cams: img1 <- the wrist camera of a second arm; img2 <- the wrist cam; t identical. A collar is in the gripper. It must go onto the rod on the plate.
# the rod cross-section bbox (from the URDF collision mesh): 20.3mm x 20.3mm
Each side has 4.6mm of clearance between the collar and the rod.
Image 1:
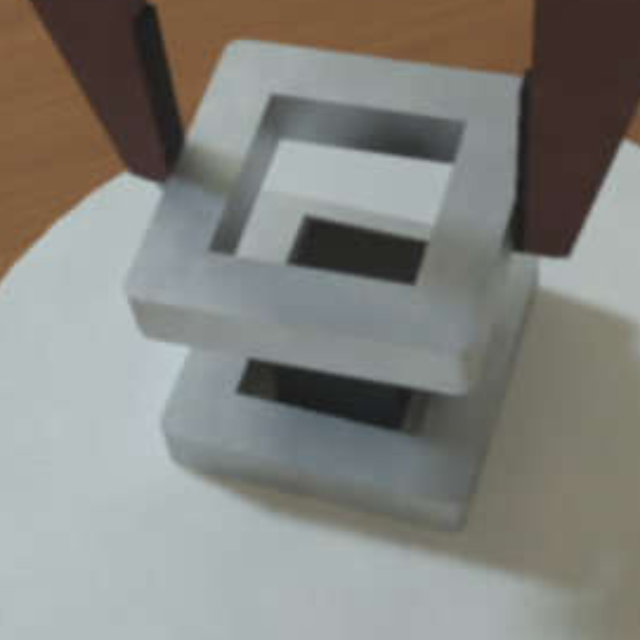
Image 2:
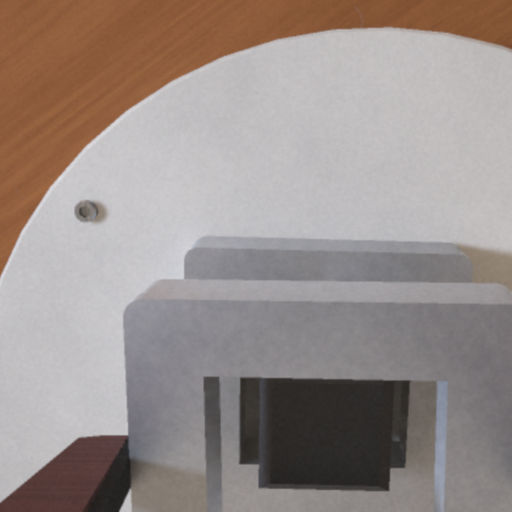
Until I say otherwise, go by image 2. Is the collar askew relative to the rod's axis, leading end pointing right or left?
right
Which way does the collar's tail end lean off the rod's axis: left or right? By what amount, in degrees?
left, 3.0°
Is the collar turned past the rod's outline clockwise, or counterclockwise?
counterclockwise
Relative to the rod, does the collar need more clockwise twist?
Yes.
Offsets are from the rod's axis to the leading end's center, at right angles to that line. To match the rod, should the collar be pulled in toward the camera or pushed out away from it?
Pushed out
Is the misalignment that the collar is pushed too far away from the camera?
No
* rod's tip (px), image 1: (347, 272)
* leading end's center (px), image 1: (347, 229)
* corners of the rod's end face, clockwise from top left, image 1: (312, 219), (415, 241), (383, 329), (277, 304)
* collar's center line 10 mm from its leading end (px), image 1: (339, 185)
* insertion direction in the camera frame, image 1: [0.06, 0.52, 0.85]
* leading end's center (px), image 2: (327, 452)
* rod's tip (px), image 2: (326, 435)
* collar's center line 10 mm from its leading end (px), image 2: (324, 491)
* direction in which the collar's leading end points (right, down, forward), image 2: [0.05, -0.16, 0.99]
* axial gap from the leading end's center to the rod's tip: 8.4 mm
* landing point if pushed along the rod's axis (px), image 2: (326, 424)
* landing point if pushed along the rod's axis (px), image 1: (350, 264)
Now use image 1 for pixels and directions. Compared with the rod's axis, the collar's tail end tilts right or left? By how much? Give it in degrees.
left, 2.5°
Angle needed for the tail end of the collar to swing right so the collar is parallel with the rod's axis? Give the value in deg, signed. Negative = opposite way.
2.5
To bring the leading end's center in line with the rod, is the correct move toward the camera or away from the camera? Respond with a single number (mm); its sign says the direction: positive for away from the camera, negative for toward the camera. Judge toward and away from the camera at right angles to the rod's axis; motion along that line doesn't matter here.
-1.5
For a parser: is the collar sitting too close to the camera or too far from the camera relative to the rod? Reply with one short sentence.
It is too far from the camera.
